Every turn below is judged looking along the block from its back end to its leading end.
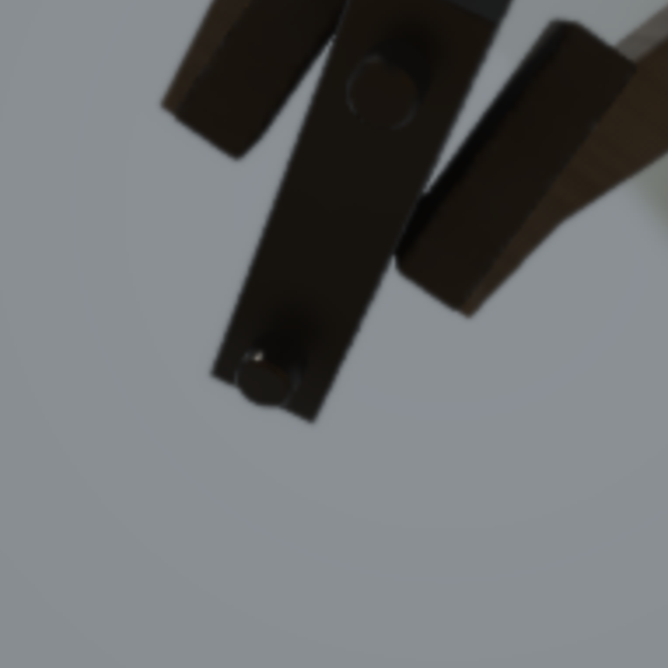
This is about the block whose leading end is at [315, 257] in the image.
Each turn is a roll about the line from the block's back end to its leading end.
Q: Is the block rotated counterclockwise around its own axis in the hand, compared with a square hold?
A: No
